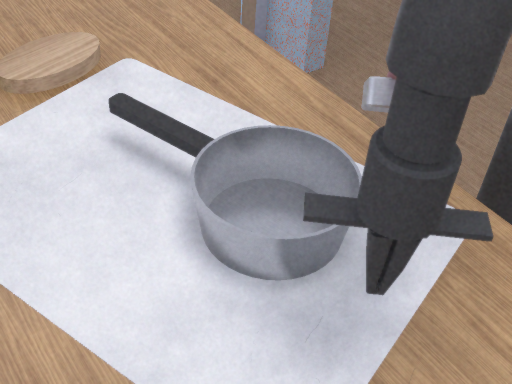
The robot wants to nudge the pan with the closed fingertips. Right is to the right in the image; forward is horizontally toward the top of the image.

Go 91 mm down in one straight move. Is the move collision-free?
No.
